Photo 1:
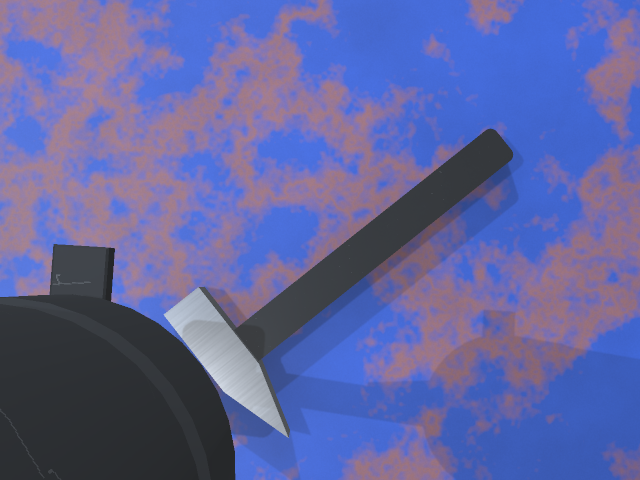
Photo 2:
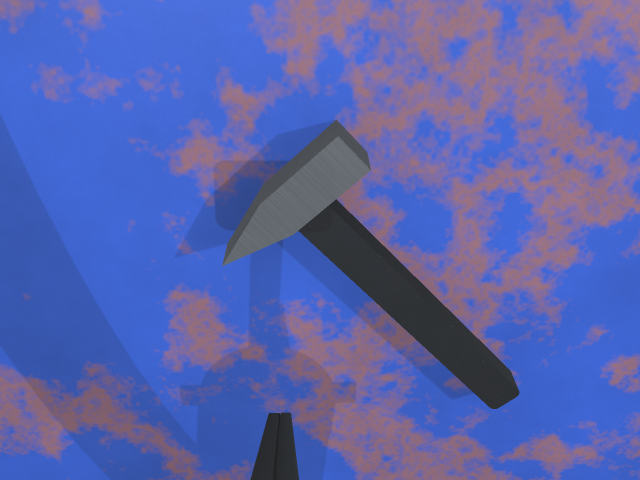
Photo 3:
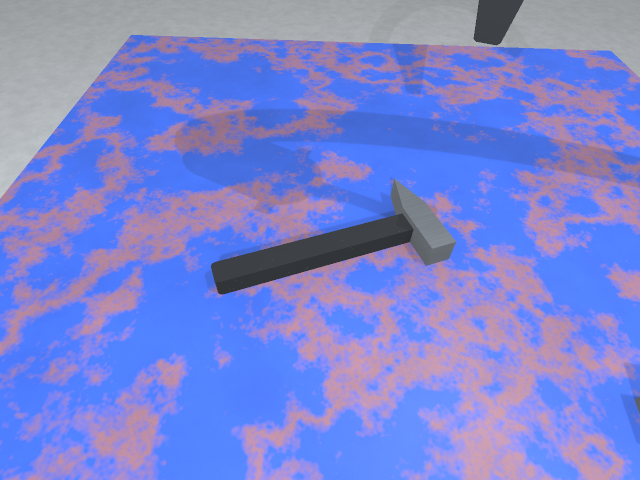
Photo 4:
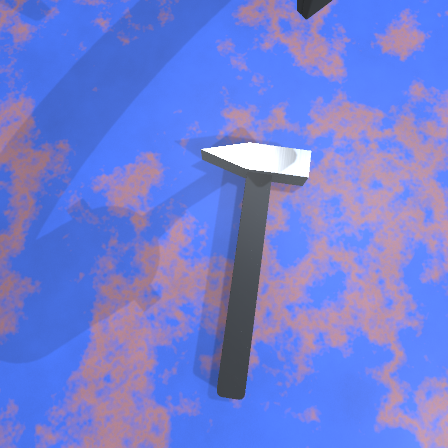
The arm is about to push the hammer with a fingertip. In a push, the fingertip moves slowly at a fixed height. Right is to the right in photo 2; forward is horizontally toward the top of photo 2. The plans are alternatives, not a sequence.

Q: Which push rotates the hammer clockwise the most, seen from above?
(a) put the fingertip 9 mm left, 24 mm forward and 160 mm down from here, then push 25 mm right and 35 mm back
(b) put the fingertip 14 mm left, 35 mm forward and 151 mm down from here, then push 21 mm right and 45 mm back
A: (a)
